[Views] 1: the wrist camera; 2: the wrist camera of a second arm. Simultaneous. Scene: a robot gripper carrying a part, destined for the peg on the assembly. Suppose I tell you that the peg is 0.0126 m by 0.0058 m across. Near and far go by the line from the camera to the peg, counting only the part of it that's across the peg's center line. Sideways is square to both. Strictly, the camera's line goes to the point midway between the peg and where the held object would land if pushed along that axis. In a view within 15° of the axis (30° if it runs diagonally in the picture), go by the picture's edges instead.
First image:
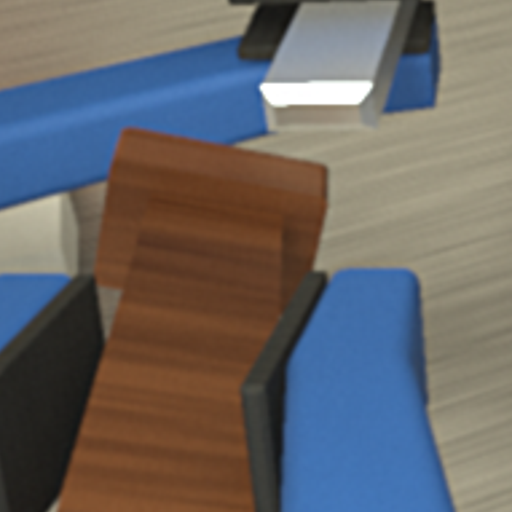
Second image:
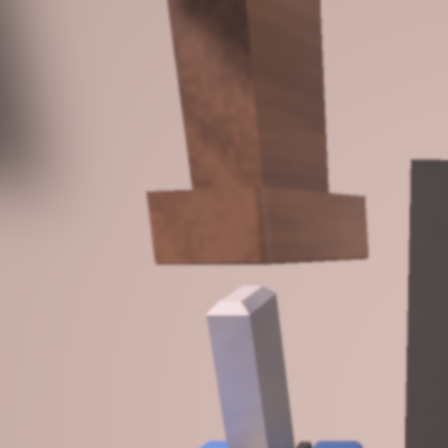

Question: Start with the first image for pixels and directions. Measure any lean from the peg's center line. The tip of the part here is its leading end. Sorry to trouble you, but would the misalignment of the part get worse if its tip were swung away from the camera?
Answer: Yes
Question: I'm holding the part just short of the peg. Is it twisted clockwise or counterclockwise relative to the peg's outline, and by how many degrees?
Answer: Clockwise, 18 degrees.
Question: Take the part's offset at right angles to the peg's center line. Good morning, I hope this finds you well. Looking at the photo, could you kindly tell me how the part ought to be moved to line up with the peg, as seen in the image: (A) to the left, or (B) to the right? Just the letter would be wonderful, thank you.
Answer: B
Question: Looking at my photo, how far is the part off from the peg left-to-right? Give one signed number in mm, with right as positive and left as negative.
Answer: -6.1 mm
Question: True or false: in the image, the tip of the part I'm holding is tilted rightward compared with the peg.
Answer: False
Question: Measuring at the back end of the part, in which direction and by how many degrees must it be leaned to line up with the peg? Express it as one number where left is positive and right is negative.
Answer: +8°
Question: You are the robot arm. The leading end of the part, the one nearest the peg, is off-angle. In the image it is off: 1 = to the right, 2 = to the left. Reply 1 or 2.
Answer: 2
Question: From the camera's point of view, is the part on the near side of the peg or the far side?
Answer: The far side.
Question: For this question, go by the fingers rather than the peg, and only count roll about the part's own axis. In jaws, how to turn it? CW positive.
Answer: -18°
